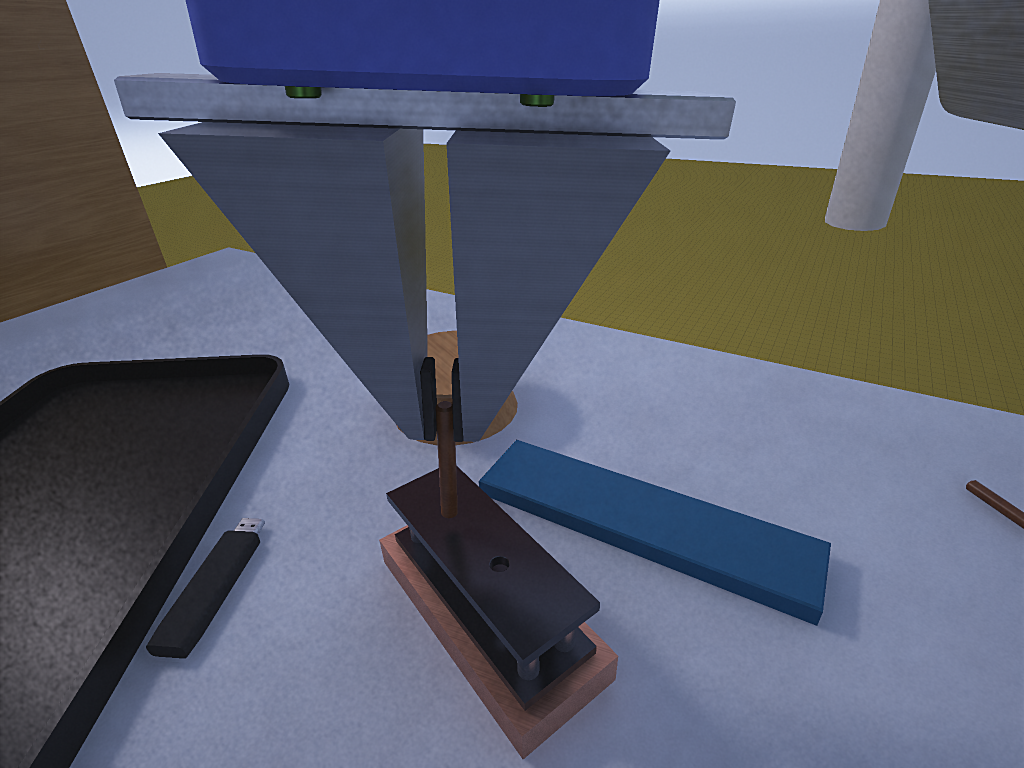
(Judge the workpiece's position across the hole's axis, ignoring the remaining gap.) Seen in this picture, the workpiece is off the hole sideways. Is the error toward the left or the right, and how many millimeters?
Toward the left, 11.0 mm
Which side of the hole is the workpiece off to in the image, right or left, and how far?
Left, 11.0 mm
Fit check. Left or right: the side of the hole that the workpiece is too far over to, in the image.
Left
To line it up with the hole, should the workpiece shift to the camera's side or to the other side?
the camera's side
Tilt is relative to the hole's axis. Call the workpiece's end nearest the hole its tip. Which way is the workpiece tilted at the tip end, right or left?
Left
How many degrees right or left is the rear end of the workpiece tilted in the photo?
4° right.
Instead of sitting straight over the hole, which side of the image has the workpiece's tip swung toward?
Left
